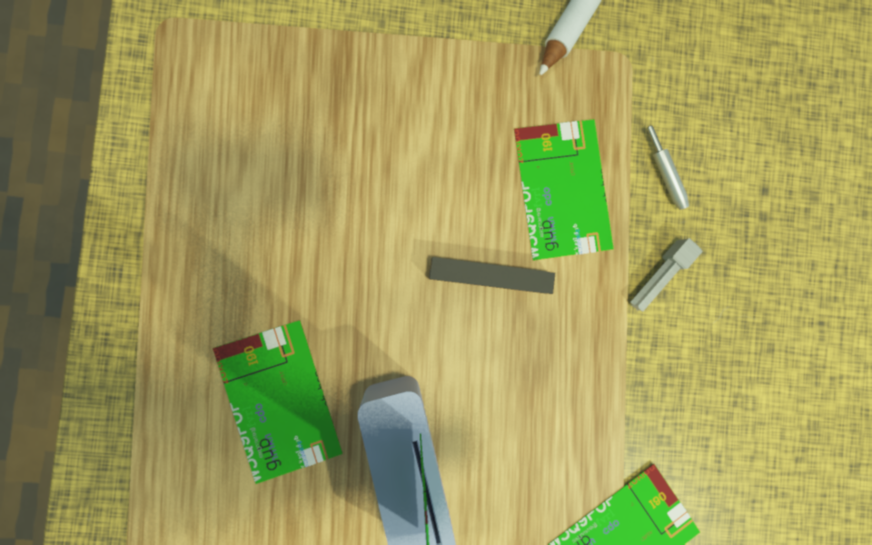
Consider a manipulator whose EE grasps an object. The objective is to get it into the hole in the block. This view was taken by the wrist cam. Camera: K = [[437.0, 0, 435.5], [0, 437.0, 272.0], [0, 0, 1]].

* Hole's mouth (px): x=426, y=493
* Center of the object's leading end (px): x=423, y=485
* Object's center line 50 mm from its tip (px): x=427, y=542
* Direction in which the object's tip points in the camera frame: [-0.06, 0.02, 1.00]
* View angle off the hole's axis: 25 degrees
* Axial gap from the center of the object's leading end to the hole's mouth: 4.7 mm
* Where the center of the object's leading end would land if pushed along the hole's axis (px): x=422, y=481
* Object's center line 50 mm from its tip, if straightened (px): x=429, y=541
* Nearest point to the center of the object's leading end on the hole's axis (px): x=427, y=497
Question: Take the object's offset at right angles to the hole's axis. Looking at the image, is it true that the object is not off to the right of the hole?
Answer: Yes
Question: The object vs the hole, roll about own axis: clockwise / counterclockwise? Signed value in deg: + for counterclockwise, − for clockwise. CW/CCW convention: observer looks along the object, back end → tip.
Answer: -10
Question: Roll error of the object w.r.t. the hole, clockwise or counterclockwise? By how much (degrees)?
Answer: Clockwise, 10 degrees
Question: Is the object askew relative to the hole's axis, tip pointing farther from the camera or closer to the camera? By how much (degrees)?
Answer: 0 degrees
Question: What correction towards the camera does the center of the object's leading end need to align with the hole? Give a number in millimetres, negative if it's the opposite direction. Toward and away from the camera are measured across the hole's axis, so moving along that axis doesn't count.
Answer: -6.4
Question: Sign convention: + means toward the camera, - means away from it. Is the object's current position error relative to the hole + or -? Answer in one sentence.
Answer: The error is +.
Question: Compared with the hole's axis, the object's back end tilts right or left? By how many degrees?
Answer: Left, 1 degree
